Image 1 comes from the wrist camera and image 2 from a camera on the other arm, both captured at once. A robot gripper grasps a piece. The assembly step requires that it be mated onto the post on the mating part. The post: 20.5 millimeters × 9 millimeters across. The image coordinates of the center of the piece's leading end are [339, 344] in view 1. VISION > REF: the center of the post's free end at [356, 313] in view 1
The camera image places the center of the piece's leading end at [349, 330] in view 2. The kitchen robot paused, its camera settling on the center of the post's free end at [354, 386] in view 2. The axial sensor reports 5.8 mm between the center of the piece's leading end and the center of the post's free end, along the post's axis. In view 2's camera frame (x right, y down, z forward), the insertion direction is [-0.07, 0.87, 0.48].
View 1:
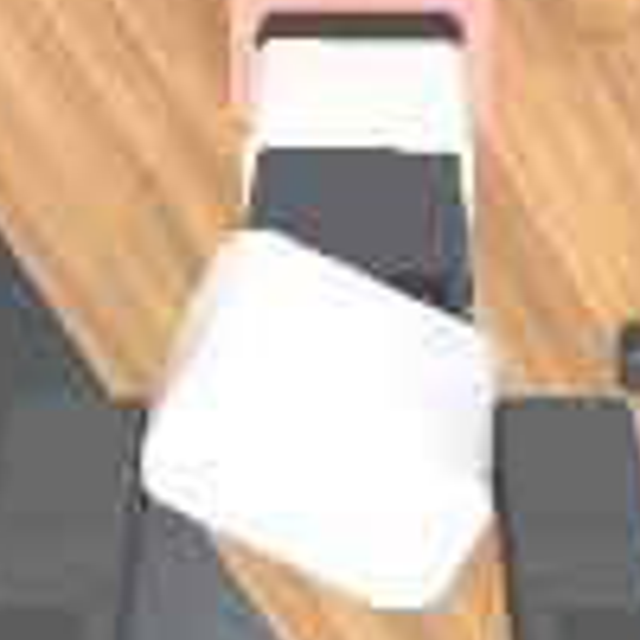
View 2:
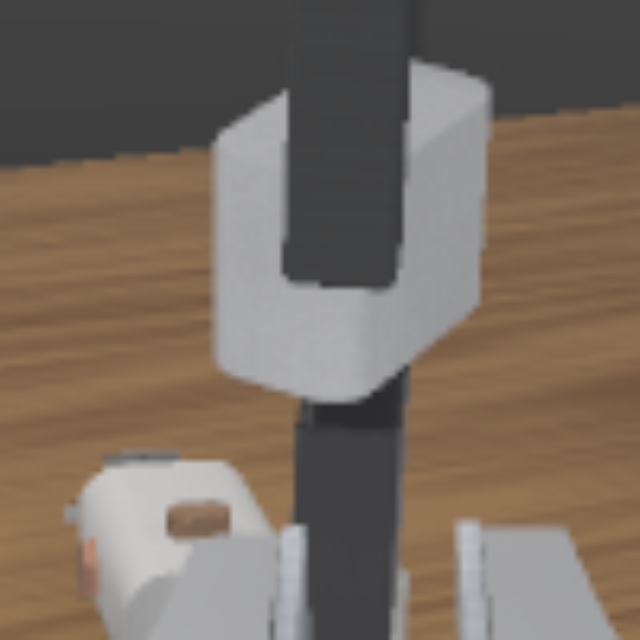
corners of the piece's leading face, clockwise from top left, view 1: [238, 212], [514, 345], [436, 470], [167, 342]
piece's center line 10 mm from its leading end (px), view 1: [326, 412]
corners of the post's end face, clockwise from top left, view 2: [312, 338], [411, 345], [400, 436], [294, 429]
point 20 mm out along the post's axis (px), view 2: [364, 168]
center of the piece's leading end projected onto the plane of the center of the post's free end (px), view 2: [347, 392]
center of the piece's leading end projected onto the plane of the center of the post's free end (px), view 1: [340, 307]

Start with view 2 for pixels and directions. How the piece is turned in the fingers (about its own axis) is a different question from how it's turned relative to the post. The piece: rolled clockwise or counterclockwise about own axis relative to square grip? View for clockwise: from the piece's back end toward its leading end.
clockwise

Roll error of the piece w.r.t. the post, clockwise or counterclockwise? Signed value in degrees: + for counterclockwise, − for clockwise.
-26

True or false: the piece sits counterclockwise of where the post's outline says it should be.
False.

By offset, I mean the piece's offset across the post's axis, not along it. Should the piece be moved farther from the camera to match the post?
Yes

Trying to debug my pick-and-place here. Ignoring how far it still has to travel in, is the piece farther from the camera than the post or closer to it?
Closer

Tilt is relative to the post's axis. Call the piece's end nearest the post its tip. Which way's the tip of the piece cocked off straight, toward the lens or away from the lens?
Away

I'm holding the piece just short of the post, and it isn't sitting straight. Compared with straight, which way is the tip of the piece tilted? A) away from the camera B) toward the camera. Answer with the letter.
A
